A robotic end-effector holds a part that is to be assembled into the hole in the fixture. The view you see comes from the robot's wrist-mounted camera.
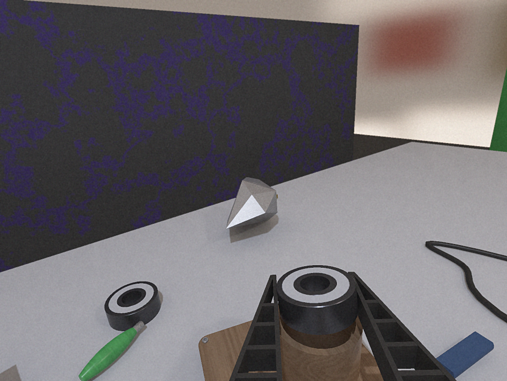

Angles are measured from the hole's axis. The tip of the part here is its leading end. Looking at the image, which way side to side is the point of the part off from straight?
Right
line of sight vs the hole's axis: 46 degrees
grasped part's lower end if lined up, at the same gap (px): [317, 300]
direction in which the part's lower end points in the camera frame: [0.15, 0.97, 0.19]
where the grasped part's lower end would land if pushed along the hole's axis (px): [317, 325]
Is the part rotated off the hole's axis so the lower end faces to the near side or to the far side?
near side
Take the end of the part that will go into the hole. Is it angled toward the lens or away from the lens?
Toward the lens
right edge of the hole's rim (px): [355, 320]
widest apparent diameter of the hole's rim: 76 px
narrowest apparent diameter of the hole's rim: 56 px
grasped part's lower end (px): [317, 307]
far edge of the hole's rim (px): [317, 292]
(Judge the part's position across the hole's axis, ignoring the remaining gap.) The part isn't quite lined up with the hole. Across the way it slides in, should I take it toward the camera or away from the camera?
away
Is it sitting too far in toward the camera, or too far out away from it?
Too far in toward the camera
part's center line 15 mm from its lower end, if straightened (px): [317, 286]
